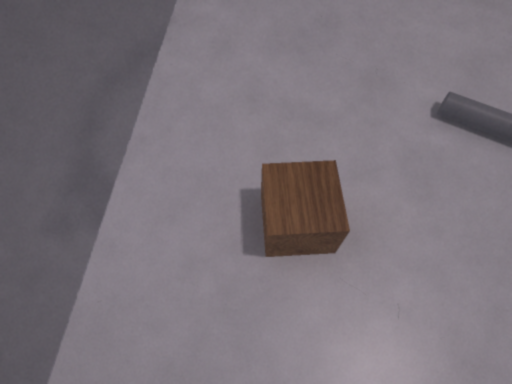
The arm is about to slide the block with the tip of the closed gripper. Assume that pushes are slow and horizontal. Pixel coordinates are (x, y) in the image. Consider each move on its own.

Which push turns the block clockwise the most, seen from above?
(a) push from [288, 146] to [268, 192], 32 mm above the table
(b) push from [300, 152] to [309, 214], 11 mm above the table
(b)

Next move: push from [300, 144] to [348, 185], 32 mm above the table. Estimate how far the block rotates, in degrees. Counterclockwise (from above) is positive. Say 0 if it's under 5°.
-26

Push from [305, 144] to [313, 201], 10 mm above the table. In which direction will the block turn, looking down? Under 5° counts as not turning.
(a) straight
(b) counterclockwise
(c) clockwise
c

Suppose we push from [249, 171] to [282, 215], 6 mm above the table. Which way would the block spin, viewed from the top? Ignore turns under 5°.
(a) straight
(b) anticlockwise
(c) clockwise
b

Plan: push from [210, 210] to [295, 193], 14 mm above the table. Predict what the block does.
It slides, and turns clockwise by about 65° (seen from above).

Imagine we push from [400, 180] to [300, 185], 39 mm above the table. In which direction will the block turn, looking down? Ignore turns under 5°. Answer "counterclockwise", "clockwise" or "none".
counterclockwise
